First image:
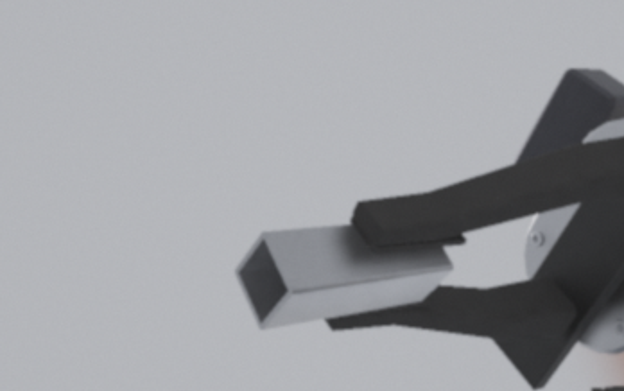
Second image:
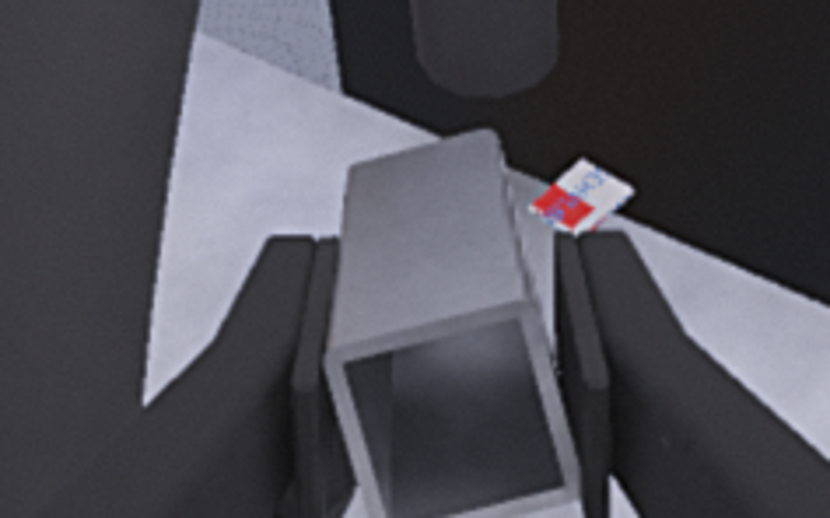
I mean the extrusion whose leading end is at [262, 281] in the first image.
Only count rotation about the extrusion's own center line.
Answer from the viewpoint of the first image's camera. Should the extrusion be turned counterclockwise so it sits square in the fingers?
yes
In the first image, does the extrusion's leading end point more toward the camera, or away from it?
toward
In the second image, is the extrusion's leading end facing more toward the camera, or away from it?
away
